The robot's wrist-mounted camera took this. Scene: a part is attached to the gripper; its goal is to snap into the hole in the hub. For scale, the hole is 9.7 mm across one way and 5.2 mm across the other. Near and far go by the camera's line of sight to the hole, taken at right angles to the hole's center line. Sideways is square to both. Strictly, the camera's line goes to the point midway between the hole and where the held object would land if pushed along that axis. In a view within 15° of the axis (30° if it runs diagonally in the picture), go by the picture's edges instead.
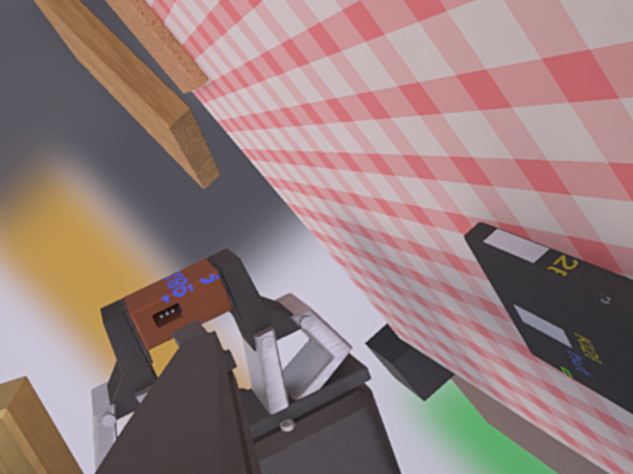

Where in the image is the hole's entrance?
(168, 315)

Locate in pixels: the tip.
(186, 331)

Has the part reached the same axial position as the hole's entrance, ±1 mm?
no

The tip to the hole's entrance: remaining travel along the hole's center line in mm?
9.3 mm

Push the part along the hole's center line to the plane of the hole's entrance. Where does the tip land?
(180, 320)

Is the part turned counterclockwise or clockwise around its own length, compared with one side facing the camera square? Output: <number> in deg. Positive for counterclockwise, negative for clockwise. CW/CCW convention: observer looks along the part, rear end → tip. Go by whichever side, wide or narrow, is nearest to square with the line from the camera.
-13

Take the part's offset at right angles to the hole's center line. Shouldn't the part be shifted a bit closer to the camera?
Yes

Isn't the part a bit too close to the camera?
No

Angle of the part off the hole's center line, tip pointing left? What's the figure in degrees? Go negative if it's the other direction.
4
